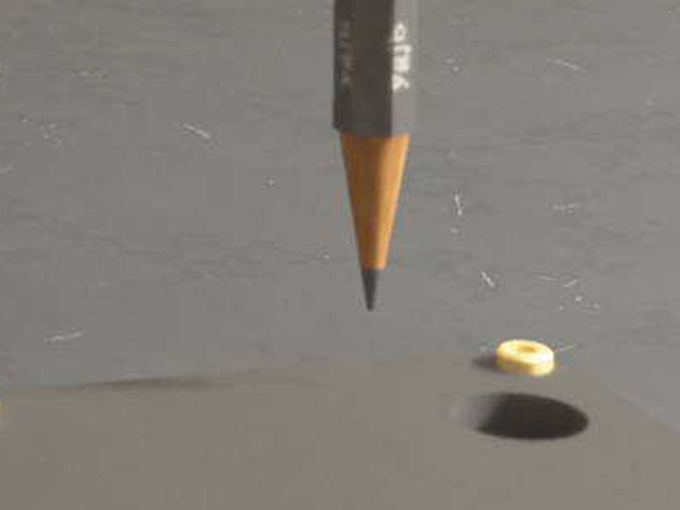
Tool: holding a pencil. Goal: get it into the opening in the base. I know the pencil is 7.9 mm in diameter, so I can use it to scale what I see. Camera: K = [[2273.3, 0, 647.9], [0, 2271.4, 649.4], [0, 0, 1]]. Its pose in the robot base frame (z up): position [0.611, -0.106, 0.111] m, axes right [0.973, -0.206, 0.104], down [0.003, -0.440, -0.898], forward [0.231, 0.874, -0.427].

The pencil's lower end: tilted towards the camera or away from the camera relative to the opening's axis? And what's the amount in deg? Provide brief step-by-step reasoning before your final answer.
If it were straight, the pencil would be seen about 73° from end-on
It's seen about 76° from end-on
Its top leans 76 - 73 = 3° away from the camera, so its lower end points towards the camera
Answer: Towards, 3°

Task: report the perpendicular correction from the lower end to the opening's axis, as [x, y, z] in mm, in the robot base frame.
[14.8, -6.1, 0.0]

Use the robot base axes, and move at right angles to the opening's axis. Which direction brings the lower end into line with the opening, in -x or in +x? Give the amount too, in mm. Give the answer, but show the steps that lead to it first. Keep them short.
Move right ≈ 15.5 mm, along [0.99, -0.15, 0.00]
Move away from the camera ≈ -3.8 mm, along [0.15, 0.99, 0.00]
x: 15.5 × 0.99 + -3.8 × 0.15 = 14.8 mm
Answer: +x, 14.8 mm

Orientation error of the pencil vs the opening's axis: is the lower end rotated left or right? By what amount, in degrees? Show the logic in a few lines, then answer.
Lower end at (371, 309)
20 mm back along its center line: (374, 106)
If it were straight, that would be at (381, 108)
The difference has a component of 8.2 px left
At about 10.52 px/mm, that's 8.2 / 10.52 = 0.8 mm
Its top leans asin(0.8 / 20) = 2° that way, so its lower end points right
Answer: Right, 2°

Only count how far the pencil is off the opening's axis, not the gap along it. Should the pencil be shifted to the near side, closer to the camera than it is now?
Yes

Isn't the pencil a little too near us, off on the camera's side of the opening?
No

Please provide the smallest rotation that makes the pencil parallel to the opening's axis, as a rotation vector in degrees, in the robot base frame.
[3, 2, 0]

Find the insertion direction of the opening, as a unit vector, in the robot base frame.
[0.00, 0.00, -1.00]

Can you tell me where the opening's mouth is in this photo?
(520, 416)

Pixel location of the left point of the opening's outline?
(451, 410)

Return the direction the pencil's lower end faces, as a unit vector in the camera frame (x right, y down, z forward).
[-0.06, 0.92, 0.38]

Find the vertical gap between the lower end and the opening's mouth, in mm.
8.6 mm

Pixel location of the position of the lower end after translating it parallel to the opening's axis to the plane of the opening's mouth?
(366, 391)
